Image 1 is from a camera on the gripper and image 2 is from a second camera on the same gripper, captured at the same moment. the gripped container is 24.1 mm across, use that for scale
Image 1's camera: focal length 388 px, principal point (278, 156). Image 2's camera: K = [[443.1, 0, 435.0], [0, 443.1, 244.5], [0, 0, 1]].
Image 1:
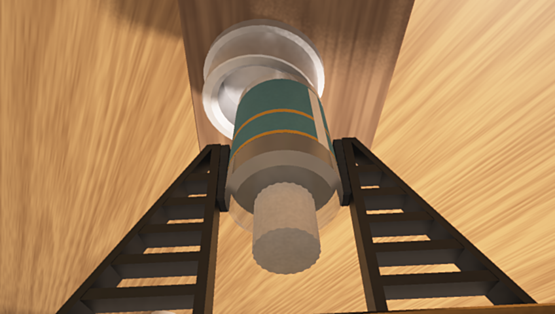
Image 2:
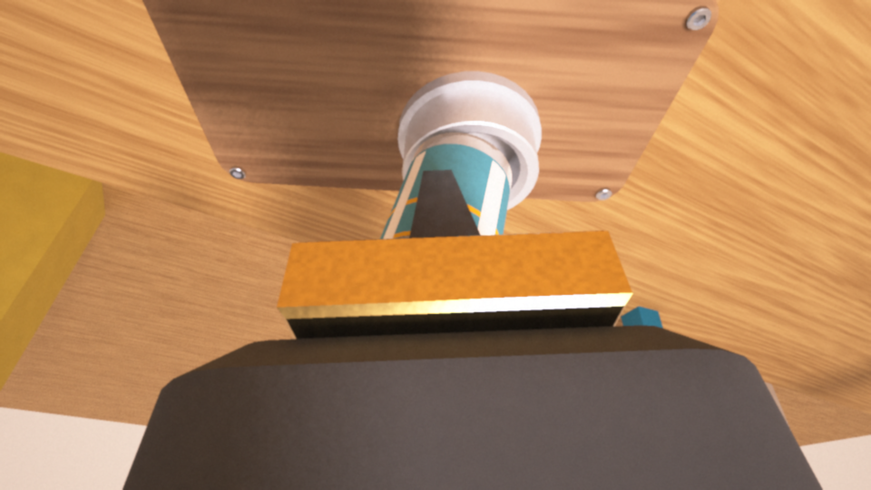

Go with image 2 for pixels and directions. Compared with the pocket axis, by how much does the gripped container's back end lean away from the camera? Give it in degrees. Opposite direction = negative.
-6
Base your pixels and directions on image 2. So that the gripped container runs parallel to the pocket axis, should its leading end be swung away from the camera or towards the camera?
towards
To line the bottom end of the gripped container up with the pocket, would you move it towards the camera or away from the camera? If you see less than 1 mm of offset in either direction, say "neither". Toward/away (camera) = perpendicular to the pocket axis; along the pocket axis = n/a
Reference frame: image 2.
away
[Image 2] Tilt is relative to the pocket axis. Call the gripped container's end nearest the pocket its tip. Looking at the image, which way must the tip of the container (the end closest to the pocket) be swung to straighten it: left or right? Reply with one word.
left
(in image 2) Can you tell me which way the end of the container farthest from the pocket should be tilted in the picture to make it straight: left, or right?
Right
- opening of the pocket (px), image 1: (259, 106)
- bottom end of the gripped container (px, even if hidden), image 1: (279, 109)
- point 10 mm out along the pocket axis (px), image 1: (256, 128)
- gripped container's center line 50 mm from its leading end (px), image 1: (285, 238)
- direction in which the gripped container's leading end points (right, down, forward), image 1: [-0.02, -0.57, 0.82]
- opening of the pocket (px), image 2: (469, 177)
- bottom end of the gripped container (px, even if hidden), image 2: (462, 170)
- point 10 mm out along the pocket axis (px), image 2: (470, 206)
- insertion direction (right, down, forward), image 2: [0.03, -0.81, 0.58]
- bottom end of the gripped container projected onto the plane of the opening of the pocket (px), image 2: (462, 159)
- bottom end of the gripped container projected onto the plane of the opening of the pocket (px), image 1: (280, 101)
